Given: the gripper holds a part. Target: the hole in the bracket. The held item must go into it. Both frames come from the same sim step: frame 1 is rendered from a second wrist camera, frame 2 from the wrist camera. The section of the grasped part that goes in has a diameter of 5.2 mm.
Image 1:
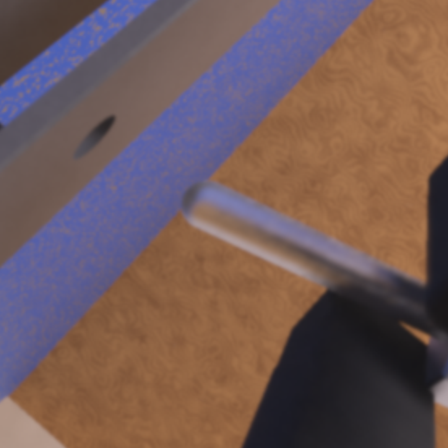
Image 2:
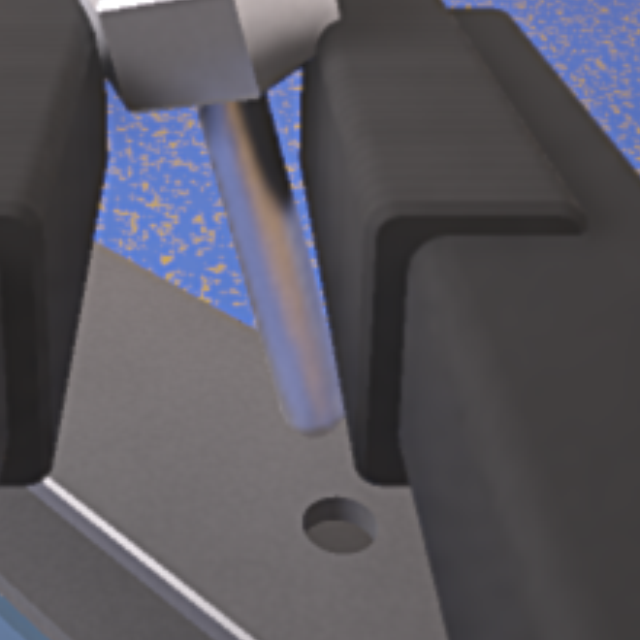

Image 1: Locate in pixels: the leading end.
(184, 194)

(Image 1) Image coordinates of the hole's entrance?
(94, 137)

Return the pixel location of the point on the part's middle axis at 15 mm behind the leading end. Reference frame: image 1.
(312, 254)

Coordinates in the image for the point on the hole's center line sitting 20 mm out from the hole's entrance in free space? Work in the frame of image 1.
(242, 254)

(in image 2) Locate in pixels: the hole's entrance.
(339, 524)

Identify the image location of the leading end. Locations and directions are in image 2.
(320, 428)

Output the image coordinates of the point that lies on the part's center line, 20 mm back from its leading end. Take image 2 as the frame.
(260, 207)

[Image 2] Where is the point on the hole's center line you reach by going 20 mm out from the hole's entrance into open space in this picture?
(349, 316)

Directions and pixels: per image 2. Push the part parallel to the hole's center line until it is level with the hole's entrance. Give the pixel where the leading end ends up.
(316, 543)

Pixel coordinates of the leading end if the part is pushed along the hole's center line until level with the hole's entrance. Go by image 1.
(97, 125)

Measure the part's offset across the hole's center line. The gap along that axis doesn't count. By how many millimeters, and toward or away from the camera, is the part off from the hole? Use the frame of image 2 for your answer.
2 mm toward the camera.

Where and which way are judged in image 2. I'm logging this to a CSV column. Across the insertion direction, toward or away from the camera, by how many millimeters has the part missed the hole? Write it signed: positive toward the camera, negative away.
2

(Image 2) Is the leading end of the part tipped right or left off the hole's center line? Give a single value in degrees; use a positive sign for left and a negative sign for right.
-14

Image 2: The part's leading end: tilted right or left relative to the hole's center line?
Right

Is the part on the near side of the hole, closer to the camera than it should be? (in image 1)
Yes

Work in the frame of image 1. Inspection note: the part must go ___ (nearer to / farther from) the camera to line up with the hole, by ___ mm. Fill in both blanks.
Farther from, 3 mm
